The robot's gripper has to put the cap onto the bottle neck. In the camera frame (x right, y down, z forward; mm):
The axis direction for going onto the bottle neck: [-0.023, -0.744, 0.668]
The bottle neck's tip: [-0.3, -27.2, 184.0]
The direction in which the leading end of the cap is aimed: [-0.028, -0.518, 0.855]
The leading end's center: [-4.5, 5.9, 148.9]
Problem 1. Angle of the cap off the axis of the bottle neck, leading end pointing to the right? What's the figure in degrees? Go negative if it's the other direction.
-0.4
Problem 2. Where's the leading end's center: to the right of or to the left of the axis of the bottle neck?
left
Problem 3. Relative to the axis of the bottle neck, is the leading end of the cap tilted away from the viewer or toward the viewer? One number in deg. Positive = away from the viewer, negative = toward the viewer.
16.8
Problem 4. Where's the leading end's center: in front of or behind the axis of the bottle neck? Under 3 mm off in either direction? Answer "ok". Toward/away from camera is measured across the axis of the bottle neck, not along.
in front
